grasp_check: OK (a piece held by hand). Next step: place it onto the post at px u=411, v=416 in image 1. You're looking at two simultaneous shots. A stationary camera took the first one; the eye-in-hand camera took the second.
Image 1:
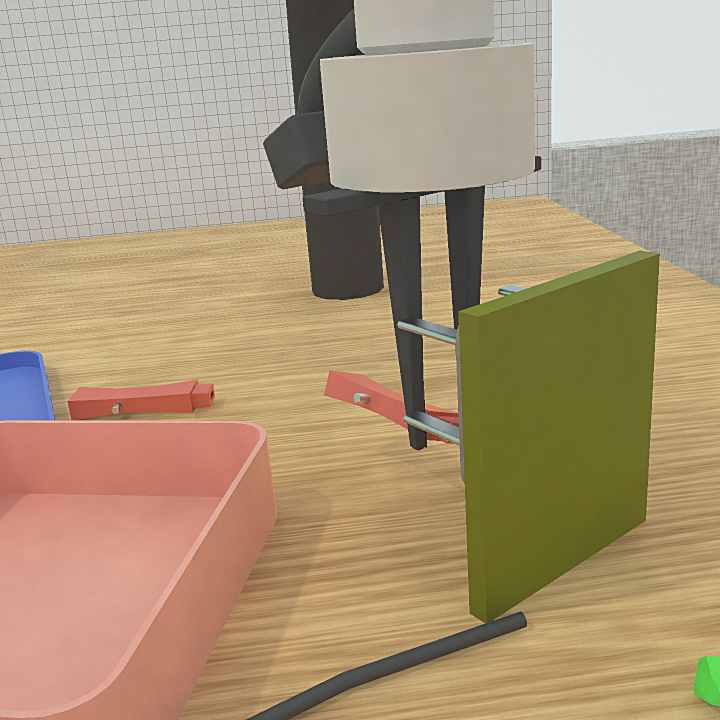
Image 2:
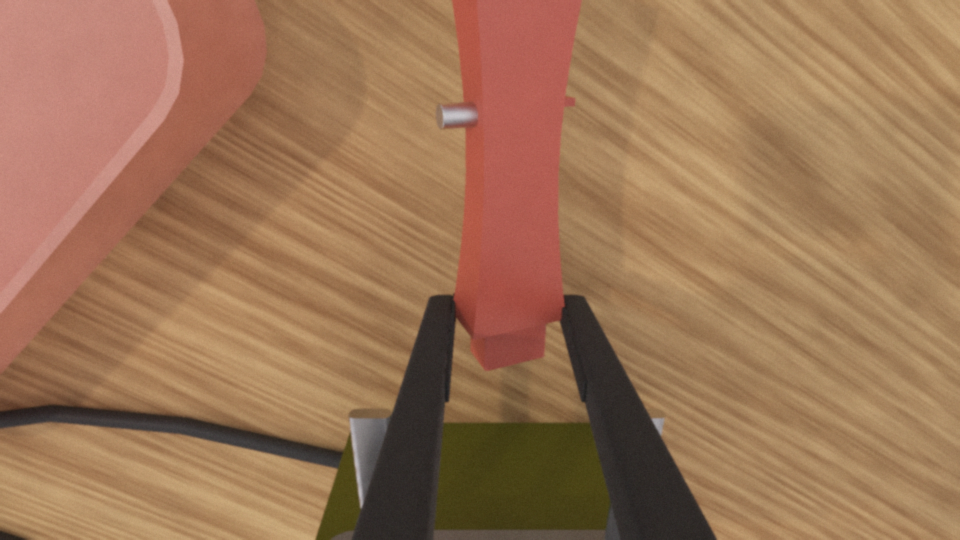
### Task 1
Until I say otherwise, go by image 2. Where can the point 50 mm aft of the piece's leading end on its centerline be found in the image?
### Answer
(512, 137)
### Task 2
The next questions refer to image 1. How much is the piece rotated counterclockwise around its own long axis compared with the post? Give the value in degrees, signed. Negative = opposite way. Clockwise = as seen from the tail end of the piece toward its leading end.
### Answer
22.7
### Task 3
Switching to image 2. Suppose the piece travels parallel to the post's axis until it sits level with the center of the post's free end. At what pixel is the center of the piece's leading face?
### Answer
(506, 361)
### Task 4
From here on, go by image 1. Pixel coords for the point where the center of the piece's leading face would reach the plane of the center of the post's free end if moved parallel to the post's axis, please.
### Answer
(464, 435)
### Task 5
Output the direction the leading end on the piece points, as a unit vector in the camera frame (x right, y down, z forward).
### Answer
[0.63, 0.23, -0.74]
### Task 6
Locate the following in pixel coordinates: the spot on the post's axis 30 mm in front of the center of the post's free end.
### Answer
(365, 396)
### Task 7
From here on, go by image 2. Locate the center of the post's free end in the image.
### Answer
(369, 413)
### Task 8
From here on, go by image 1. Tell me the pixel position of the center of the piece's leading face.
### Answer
(460, 433)
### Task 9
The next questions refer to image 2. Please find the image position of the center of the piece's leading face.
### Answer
(507, 354)
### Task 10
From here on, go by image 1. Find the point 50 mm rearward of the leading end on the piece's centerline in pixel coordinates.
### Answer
(386, 402)
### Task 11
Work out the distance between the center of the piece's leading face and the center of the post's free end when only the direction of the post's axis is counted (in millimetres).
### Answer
2.0 mm
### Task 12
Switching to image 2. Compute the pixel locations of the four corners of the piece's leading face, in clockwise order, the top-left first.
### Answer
(469, 350), (526, 337), (545, 357), (485, 372)
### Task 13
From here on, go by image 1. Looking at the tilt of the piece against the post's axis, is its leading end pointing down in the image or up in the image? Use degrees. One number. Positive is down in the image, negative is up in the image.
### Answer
0.0
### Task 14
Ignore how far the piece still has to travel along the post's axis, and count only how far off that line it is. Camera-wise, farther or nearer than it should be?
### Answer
Farther
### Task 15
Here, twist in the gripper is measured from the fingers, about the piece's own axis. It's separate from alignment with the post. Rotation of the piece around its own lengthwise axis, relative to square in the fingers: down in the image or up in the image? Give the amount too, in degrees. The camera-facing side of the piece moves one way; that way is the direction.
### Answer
Up, 22.7°
